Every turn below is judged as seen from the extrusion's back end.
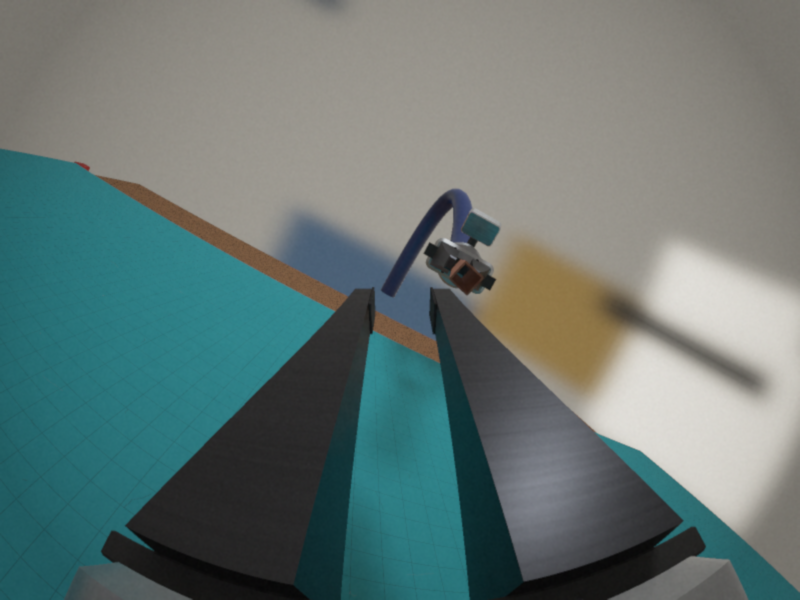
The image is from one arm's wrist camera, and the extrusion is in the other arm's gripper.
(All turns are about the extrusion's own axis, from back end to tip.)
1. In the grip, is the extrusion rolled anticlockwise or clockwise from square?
anticlockwise
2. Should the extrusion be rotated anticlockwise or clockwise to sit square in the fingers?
clockwise
